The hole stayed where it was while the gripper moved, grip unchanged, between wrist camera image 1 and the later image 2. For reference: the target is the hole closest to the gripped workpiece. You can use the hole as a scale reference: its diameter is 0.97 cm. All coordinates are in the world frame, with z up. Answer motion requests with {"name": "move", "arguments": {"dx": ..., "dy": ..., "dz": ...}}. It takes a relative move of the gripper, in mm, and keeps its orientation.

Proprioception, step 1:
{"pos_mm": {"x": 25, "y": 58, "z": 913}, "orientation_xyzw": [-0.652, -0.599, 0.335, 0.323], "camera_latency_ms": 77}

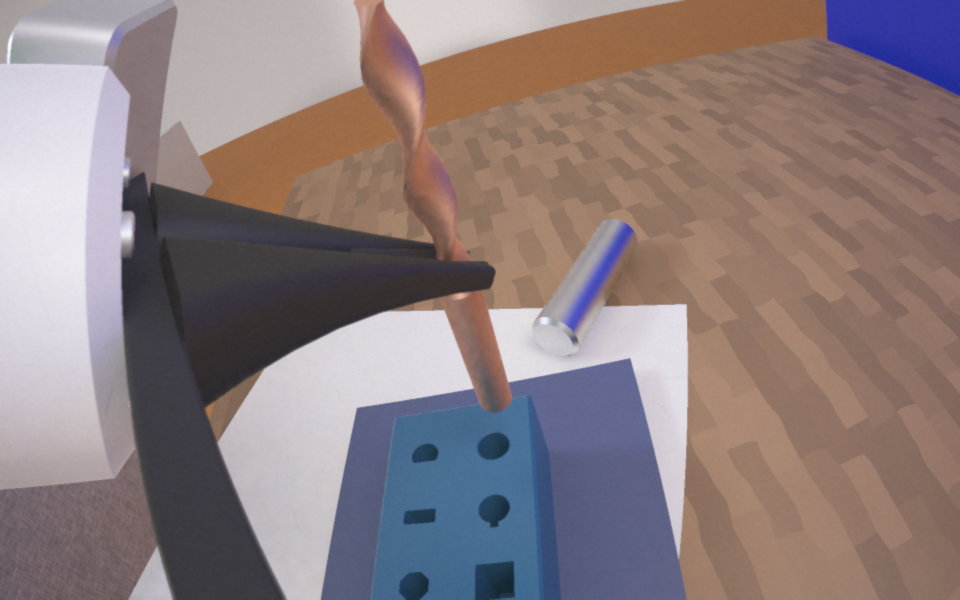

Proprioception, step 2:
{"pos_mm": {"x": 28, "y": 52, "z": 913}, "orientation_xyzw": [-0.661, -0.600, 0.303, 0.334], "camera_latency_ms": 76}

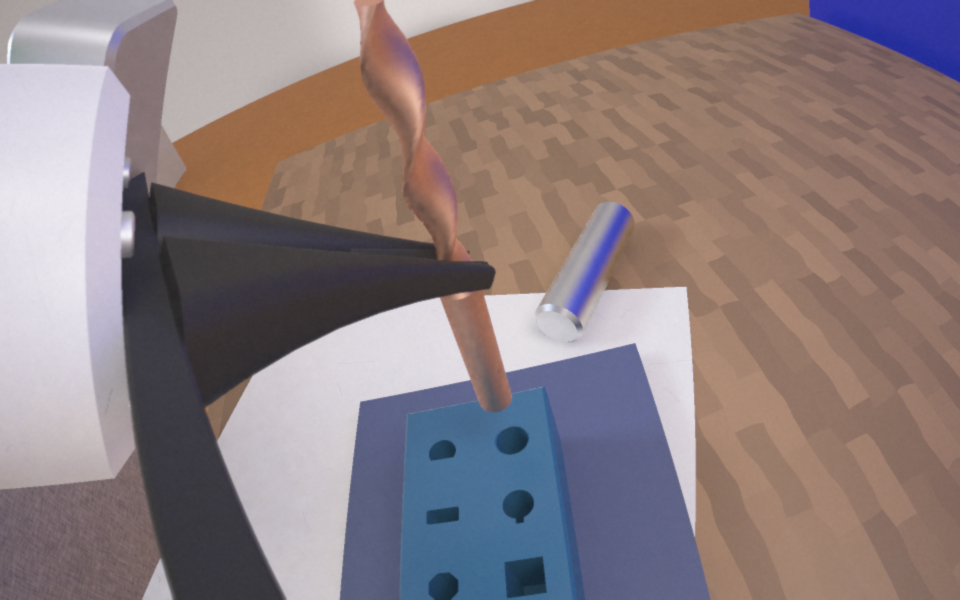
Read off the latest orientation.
[-0.661, -0.600, 0.303, 0.334]
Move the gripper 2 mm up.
{"name": "move", "arguments": {"dx": 0, "dy": 0, "dz": 2}}
